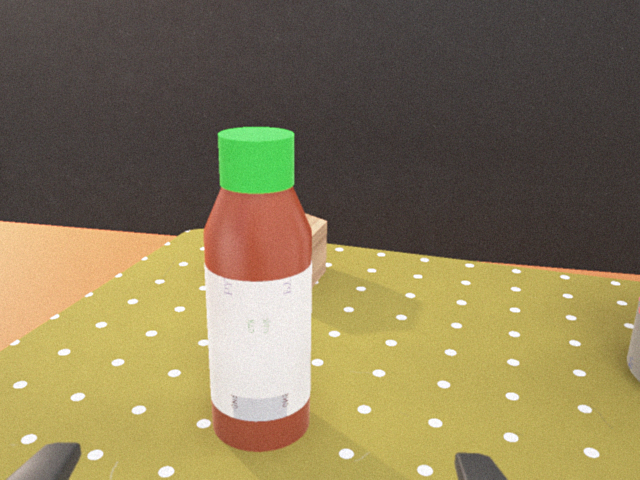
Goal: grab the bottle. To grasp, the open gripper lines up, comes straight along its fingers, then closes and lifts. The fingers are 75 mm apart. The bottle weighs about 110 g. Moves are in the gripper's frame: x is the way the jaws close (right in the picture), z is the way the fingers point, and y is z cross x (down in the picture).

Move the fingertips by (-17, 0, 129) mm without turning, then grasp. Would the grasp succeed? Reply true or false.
true
